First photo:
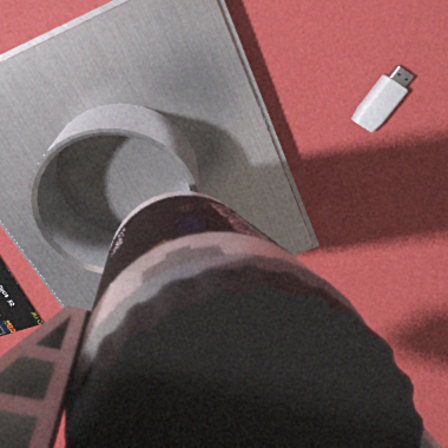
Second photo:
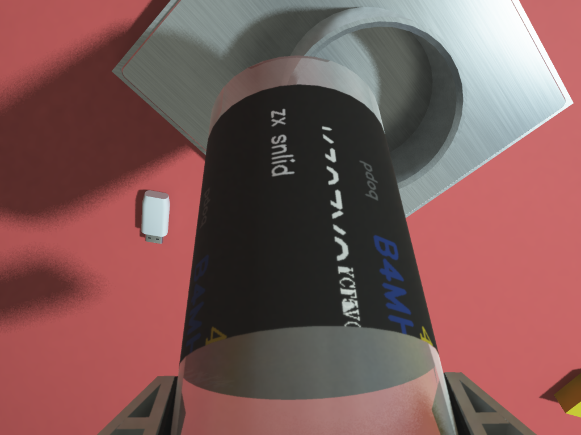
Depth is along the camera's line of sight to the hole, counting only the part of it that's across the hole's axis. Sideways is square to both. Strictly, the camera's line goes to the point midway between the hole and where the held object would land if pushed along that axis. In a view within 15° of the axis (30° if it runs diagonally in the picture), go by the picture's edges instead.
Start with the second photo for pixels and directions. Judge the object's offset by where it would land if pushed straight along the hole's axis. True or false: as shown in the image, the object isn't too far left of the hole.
False
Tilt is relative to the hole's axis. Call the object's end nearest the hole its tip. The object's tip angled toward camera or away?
toward
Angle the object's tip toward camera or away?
away
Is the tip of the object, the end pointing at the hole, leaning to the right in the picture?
Yes
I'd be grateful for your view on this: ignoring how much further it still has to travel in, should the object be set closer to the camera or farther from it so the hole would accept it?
farther
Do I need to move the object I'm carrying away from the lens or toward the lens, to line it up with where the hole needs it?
I need to move it away from the lens.
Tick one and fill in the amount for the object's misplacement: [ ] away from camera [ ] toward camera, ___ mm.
Toward camera, 15.2 mm
